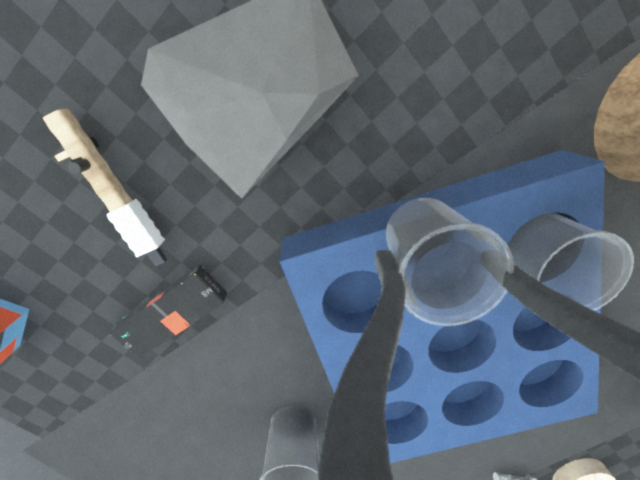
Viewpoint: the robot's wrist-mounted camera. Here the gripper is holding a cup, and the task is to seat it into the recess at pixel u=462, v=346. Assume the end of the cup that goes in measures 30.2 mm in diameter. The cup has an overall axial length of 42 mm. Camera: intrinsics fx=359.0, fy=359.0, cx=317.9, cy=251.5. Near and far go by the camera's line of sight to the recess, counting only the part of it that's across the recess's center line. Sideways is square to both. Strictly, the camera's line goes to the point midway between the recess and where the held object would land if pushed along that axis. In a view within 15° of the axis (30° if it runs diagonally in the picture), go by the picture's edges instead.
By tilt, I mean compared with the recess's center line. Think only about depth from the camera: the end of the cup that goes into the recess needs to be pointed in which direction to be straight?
Toward the camera
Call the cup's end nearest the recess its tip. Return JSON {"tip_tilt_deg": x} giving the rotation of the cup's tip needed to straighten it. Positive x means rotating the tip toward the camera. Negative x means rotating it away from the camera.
{"tip_tilt_deg": 2}
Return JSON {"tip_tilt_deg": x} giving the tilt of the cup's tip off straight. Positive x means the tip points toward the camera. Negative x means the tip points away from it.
{"tip_tilt_deg": -2}
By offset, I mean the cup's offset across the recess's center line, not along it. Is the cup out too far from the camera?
No
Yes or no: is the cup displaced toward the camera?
Yes
